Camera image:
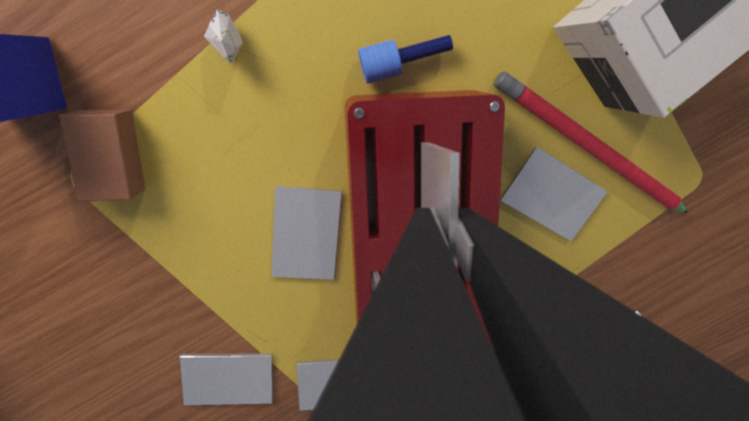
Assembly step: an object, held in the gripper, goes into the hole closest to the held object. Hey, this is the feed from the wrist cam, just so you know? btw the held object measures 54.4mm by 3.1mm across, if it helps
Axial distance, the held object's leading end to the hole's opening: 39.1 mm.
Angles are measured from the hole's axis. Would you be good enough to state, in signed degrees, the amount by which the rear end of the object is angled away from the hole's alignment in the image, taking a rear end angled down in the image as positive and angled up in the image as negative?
-5°
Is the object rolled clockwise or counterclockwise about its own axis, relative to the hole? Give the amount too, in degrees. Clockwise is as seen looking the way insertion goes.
1° clockwise
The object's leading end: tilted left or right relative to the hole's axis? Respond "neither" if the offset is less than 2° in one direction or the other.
left
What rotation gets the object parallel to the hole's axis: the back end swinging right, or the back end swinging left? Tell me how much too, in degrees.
3° left
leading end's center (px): (424, 208)
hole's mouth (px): (419, 182)
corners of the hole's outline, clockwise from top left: (414, 125), (425, 125), (424, 235), (415, 236)
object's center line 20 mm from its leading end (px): (439, 221)
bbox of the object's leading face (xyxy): [420, 142, 428, 270]
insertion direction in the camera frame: [-0.11, -0.32, 0.94]
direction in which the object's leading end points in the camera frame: [-0.16, -0.24, 0.96]
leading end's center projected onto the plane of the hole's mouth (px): (408, 183)
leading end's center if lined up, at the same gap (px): (438, 207)
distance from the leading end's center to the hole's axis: 6.0 mm
